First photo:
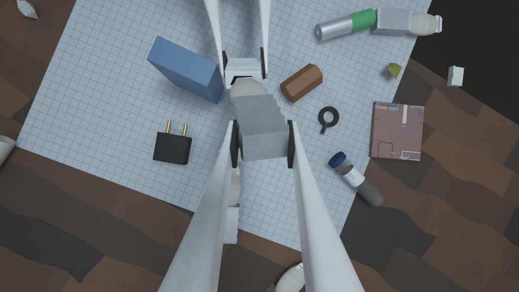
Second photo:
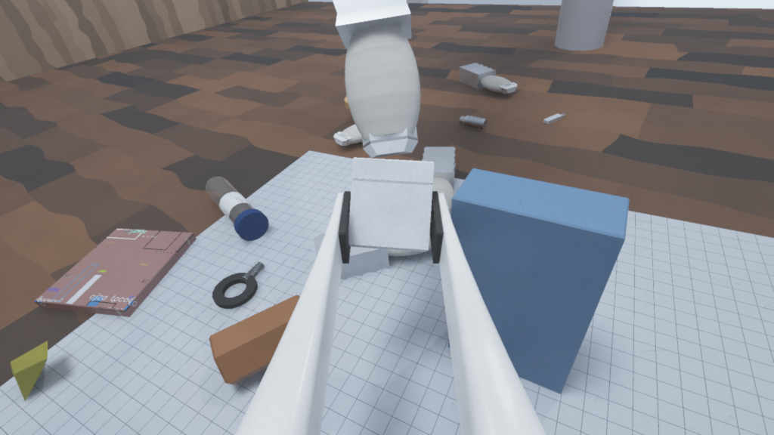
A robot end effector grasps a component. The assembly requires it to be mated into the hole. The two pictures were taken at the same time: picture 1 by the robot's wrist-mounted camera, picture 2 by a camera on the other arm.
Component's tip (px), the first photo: (244, 80)
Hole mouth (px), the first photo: (243, 80)
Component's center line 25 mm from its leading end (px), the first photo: (248, 94)
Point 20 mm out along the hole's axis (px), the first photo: (241, 91)
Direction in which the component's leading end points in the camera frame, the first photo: [-0.18, -0.60, 0.78]
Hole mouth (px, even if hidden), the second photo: (394, 162)
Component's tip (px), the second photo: (391, 154)
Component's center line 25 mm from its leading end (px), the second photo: (382, 88)
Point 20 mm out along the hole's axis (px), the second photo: (398, 109)
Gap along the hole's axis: 3 mm
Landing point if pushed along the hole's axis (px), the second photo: (390, 161)
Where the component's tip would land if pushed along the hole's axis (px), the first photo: (244, 79)
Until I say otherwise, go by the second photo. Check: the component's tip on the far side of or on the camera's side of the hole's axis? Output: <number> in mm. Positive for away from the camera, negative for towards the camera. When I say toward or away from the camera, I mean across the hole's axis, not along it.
-1
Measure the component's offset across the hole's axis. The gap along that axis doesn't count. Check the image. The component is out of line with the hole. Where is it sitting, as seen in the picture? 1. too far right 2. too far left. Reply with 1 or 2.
2
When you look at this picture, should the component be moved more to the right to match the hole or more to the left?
right
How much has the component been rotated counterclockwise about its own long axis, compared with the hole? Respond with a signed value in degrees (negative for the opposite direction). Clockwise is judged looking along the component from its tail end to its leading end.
0
